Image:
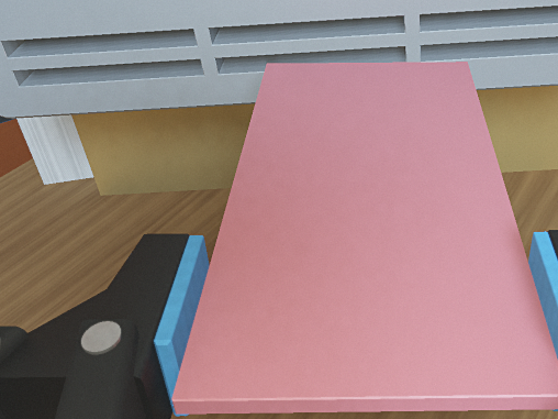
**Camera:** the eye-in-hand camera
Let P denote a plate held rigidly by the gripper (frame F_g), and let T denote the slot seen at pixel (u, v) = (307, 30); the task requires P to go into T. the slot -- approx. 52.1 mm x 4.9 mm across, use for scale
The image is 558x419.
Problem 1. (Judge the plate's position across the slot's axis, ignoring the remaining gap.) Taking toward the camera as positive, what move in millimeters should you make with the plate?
2.1 mm
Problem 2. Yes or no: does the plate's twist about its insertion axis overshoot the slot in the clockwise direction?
Yes
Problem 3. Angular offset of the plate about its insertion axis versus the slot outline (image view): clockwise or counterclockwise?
clockwise
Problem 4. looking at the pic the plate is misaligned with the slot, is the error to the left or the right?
to the right
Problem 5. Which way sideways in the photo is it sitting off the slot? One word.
right
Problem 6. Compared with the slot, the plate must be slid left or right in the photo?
Left
